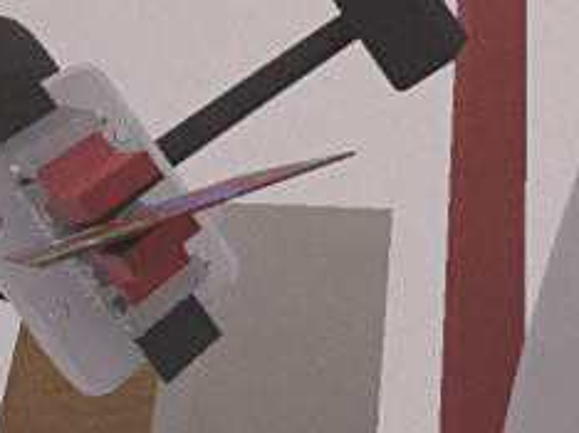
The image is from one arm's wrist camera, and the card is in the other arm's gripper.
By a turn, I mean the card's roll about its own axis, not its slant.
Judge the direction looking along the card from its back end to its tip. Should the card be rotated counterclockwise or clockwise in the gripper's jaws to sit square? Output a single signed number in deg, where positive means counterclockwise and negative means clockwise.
-21.3

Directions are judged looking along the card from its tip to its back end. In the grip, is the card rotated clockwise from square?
Yes
